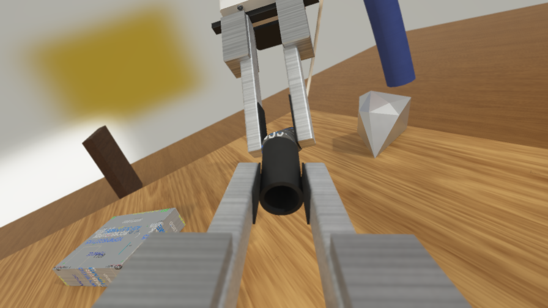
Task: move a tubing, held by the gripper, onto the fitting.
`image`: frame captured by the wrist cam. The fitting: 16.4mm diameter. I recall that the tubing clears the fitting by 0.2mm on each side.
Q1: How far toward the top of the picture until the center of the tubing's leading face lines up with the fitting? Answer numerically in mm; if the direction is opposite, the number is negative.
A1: -0.3
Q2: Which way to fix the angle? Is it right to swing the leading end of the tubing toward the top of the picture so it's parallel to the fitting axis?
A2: No
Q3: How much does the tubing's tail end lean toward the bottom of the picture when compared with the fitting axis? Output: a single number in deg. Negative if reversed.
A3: +25
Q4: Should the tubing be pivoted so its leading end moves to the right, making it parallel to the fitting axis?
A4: Yes
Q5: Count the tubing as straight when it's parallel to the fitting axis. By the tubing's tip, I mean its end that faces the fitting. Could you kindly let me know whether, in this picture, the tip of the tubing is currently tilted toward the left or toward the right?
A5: The tip is tilted toward the left.
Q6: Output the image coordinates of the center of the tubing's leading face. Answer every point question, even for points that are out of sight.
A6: (280, 152)
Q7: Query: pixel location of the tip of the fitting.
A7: (273, 151)
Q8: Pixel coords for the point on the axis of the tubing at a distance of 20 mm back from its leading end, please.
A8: (280, 172)
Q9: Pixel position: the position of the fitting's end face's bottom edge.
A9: (273, 162)
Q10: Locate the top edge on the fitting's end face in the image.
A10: (273, 141)
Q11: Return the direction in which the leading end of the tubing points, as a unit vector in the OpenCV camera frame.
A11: [0.01, -0.54, 0.84]
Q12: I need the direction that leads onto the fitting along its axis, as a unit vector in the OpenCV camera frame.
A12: [0.20, -0.13, 0.97]
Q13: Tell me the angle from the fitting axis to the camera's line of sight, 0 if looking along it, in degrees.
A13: 13
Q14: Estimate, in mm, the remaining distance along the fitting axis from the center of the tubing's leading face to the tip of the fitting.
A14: Hard to tell from nearly end-on: roughly 0 to 13 mm. A side view would settle it.
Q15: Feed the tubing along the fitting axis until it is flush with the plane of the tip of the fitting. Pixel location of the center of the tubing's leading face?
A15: (281, 151)
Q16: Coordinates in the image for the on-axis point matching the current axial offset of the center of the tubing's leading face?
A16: (272, 152)
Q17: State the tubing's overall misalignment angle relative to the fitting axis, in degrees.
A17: 27
